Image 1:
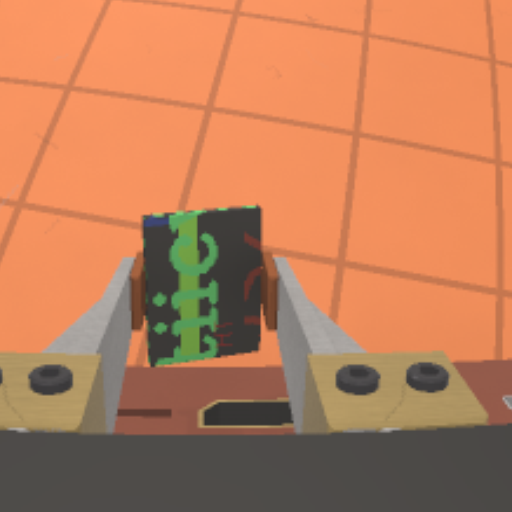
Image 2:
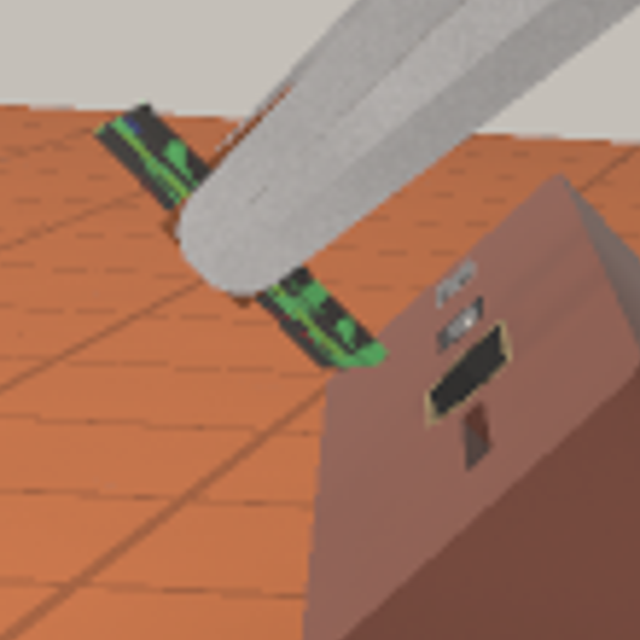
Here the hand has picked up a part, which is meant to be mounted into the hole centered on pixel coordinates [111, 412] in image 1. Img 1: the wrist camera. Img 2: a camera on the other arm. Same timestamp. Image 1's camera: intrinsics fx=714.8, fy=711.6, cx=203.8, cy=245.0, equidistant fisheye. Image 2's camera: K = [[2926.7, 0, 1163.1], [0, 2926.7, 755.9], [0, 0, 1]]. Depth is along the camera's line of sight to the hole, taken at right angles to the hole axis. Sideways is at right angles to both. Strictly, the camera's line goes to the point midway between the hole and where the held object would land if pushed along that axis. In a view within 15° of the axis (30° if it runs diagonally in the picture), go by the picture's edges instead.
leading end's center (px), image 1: (204, 357)
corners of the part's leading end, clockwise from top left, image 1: (148, 363), (256, 347), (259, 351), (150, 367)
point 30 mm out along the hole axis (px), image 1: (104, 278)
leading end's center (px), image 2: (354, 362)
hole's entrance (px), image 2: (475, 434)
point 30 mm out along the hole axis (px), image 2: (245, 200)
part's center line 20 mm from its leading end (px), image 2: (209, 212)
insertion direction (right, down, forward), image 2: [0.62, 0.68, 0.39]
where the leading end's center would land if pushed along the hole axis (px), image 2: (426, 434)
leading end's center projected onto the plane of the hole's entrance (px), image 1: (204, 399)

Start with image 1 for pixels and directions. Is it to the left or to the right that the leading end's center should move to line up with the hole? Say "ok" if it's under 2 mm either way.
left

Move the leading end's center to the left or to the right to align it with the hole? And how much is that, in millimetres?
19.9 mm left

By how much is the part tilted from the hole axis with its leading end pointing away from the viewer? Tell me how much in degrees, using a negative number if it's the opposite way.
0.7

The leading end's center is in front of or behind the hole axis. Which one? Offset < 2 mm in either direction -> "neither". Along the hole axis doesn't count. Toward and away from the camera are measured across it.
behind

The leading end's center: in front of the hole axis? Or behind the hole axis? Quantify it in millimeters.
4.7 mm behind

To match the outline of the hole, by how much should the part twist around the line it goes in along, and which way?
Clockwise, 16.9°.

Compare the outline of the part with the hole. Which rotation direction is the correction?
Clockwise

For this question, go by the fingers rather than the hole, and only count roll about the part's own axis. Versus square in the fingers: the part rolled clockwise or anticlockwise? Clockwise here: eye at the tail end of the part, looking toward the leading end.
anticlockwise
